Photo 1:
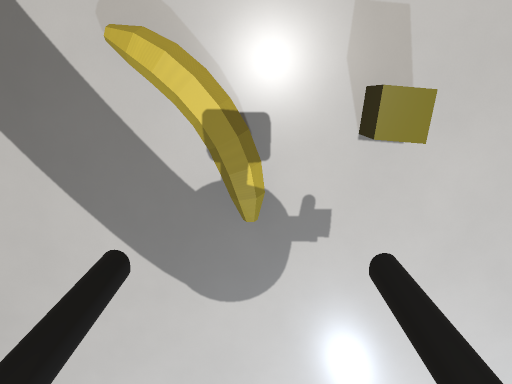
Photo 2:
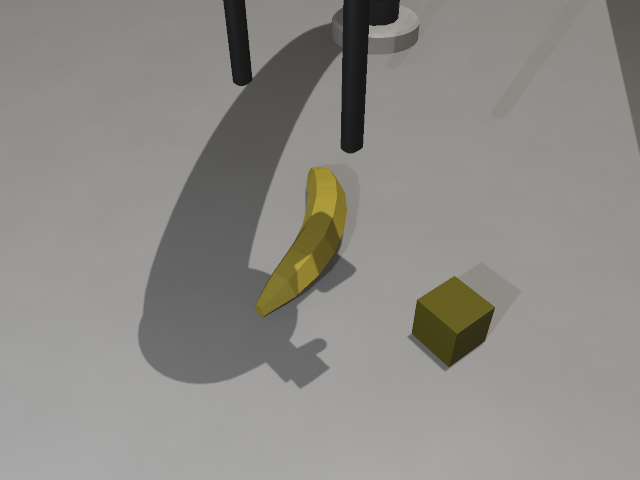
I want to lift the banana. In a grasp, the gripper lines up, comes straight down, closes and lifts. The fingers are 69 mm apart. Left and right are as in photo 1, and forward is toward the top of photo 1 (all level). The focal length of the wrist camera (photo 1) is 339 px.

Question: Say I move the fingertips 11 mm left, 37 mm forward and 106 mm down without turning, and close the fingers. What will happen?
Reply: It slips out of the fingers as they lift.

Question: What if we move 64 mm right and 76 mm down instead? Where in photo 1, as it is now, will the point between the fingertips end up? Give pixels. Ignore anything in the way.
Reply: [378, 193]

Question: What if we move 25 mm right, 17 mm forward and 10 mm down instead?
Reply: [331, 199]

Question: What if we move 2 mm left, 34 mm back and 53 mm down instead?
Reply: [247, 275]

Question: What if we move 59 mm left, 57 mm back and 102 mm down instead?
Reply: [159, 269]
